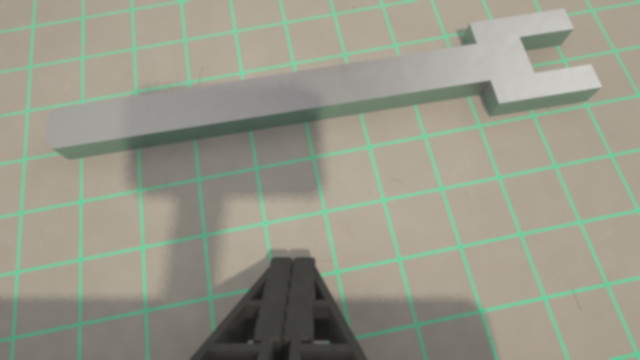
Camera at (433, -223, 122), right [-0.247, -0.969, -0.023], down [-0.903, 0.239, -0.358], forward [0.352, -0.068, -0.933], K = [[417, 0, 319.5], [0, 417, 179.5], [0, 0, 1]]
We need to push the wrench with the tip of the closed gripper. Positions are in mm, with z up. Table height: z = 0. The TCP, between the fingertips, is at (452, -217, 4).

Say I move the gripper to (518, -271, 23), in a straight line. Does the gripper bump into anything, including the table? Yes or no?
No
